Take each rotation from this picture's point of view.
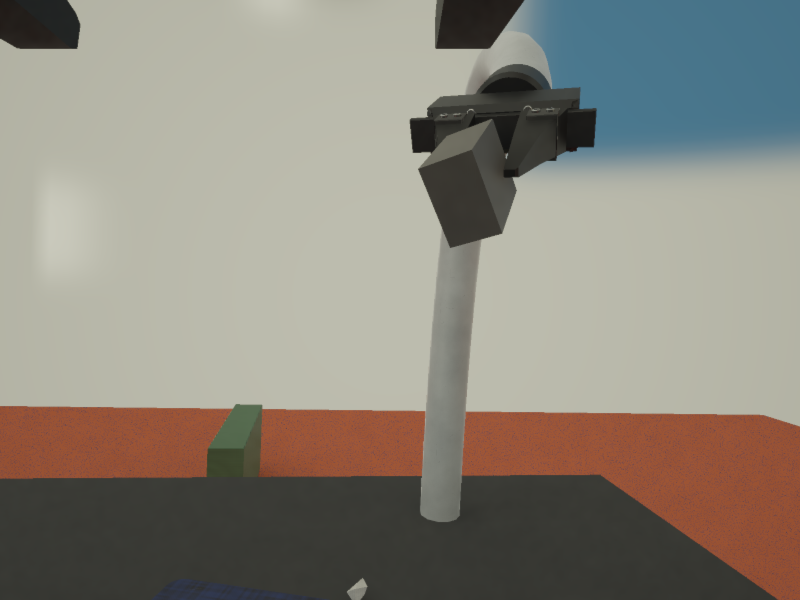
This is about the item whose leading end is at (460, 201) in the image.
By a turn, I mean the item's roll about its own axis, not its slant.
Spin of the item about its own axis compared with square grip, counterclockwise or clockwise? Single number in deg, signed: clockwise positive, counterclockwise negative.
-18
